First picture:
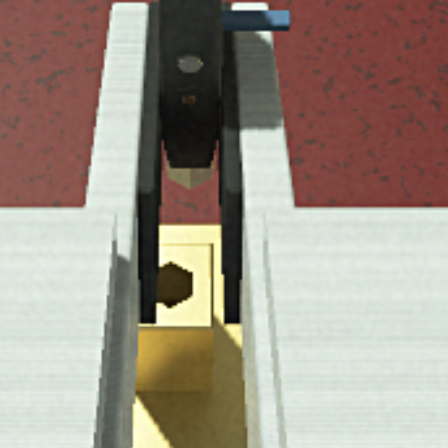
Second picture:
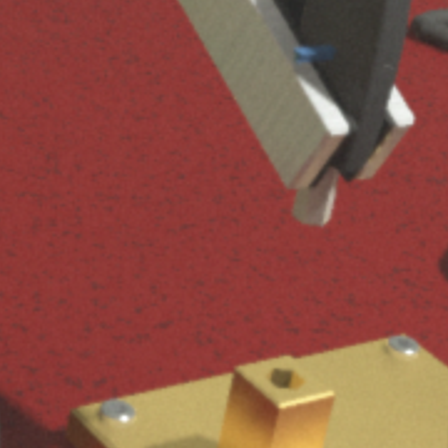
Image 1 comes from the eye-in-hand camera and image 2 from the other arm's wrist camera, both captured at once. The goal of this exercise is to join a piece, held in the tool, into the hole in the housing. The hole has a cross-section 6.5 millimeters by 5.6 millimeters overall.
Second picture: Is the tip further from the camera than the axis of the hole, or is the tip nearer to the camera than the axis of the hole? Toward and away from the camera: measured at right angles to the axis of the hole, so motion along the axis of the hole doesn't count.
Nearer
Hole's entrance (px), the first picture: [170, 284]
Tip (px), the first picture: [190, 167]
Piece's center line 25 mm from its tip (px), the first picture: [190, 28]
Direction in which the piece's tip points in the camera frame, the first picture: [0.00, 0.65, 0.76]
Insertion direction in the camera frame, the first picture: [0.00, 0.65, 0.76]
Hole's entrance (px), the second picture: [285, 378]
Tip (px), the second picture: [310, 217]
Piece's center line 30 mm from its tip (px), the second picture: [354, 22]
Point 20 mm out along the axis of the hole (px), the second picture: [311, 264]
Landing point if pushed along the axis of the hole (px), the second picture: [273, 382]
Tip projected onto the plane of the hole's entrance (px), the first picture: [190, 283]
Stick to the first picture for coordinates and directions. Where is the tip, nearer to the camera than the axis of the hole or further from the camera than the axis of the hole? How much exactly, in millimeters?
Further, 0.1 mm
